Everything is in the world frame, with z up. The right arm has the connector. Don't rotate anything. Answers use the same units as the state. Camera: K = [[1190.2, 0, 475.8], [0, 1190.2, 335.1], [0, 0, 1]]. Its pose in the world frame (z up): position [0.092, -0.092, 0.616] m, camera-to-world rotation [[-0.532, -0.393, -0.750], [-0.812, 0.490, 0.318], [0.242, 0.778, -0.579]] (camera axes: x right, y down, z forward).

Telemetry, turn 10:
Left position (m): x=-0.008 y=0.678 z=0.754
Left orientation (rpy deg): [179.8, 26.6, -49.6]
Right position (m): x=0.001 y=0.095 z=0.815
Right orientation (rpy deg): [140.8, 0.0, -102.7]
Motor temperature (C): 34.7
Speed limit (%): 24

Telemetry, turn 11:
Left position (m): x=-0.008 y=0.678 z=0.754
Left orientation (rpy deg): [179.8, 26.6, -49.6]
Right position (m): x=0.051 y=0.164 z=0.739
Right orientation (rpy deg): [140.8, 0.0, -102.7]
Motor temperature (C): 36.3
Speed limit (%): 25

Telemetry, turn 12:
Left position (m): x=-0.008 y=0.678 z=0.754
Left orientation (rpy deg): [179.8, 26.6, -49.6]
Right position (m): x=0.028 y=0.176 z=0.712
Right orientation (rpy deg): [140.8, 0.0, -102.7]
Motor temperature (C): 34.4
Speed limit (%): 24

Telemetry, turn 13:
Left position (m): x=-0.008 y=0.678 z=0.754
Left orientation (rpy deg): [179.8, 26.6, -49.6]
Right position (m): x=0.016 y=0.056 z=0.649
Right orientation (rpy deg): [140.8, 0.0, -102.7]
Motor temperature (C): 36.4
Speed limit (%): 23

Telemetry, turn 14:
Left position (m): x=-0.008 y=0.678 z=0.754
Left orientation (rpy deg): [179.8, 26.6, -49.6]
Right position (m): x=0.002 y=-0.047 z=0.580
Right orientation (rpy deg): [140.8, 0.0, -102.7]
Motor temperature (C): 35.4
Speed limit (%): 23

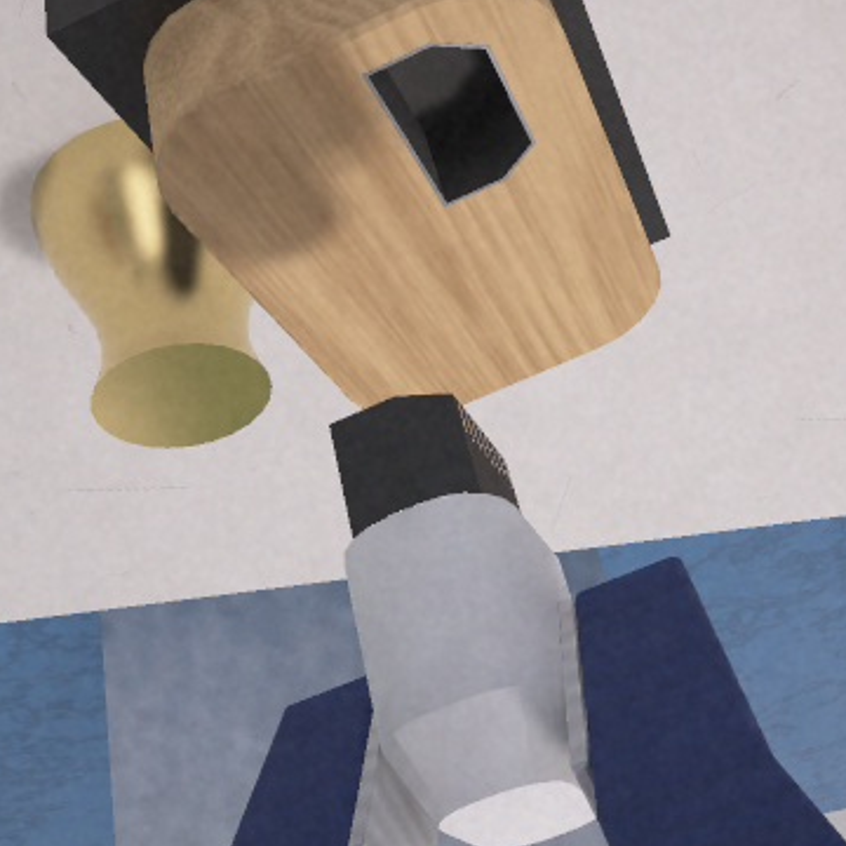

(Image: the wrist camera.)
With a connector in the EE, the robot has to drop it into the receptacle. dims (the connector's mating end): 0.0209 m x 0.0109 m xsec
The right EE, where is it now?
x=0.002 y=-0.047 z=0.580
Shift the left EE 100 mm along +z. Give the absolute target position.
x=-0.008 y=0.678 z=0.854
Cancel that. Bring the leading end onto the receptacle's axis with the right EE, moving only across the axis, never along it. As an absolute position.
x=0.005 y=-0.062 z=0.580
